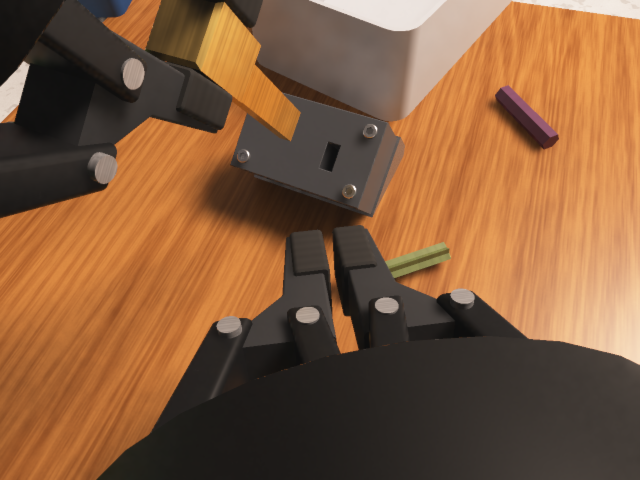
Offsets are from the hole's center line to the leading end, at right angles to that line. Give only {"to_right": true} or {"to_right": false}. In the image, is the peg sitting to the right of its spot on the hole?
{"to_right": false}
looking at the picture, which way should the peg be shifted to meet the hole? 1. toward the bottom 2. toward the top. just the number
1
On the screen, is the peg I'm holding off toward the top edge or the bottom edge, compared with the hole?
top
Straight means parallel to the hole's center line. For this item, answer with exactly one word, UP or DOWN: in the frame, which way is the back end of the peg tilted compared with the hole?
UP
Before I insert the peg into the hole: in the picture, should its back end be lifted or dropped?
Dropped
